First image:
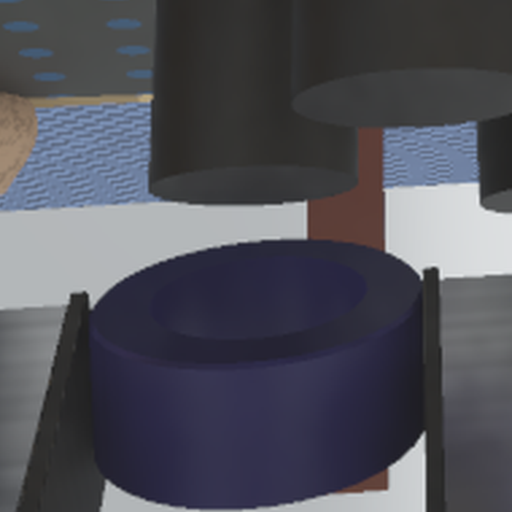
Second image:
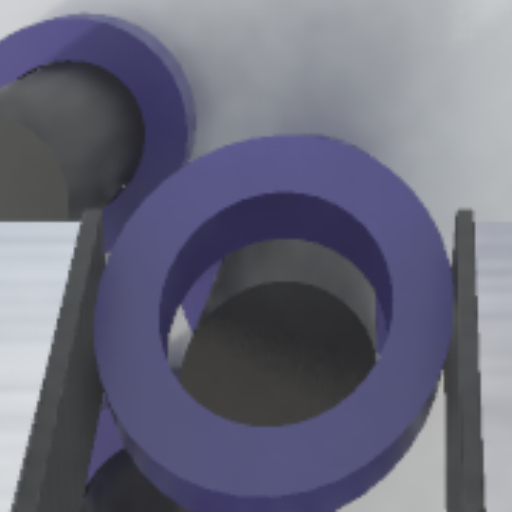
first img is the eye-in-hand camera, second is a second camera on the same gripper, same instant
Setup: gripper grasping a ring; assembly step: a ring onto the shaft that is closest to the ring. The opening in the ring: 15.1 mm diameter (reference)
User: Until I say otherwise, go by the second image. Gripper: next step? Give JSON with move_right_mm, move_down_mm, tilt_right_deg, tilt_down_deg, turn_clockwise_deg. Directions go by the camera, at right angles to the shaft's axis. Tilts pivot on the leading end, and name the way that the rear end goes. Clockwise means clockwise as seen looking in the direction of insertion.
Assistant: {"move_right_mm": -0.1, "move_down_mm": 4.2, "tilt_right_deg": -1, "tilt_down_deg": 28, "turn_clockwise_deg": 0}

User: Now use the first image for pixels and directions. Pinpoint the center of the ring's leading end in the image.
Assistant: (259, 295)

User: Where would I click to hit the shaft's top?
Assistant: (254, 187)

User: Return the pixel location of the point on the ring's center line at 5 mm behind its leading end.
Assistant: (262, 364)

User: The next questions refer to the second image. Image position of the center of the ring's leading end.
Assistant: (278, 346)

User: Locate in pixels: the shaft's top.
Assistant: (279, 383)

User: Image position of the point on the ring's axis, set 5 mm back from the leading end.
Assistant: (277, 325)

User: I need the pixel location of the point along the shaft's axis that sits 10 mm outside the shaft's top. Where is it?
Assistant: (272, 422)

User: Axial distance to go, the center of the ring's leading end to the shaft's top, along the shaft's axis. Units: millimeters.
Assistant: 7 mm

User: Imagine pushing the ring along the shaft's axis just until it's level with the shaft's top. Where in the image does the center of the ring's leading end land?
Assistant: (282, 324)

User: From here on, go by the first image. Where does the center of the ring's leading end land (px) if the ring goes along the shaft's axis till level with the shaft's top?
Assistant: (261, 197)
